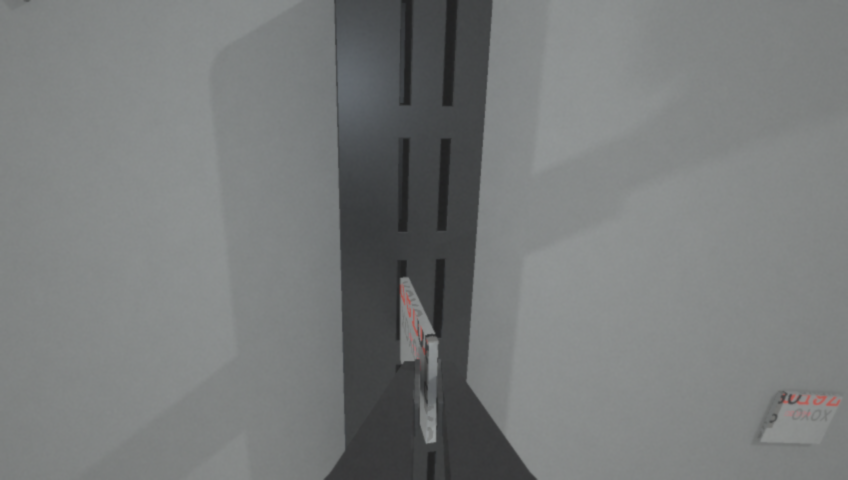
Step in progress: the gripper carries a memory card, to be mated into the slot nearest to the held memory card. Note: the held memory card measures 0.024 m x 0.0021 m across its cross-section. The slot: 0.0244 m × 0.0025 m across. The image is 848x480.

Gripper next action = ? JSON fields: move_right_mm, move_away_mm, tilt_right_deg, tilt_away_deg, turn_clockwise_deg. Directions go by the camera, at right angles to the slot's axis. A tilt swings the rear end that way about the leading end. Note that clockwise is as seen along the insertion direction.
{"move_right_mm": 0.6, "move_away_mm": -0.9, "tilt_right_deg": -2, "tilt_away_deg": -1, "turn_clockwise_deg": 1}
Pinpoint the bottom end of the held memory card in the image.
(404, 319)
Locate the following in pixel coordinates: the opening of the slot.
(401, 301)
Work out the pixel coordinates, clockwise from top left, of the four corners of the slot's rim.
(397, 260), (407, 260), (405, 340), (396, 340)
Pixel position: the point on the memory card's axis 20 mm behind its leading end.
(419, 361)
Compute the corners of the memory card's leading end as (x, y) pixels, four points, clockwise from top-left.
(400, 277), (408, 277), (408, 358), (400, 359)
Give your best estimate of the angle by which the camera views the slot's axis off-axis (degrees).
27
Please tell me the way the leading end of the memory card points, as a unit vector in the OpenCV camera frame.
[-0.21, -0.31, 0.93]
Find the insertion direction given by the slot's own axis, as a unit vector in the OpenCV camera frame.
[-0.17, -0.31, 0.94]
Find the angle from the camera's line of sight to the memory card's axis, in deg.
30
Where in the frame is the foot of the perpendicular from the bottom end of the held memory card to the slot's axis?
(405, 315)
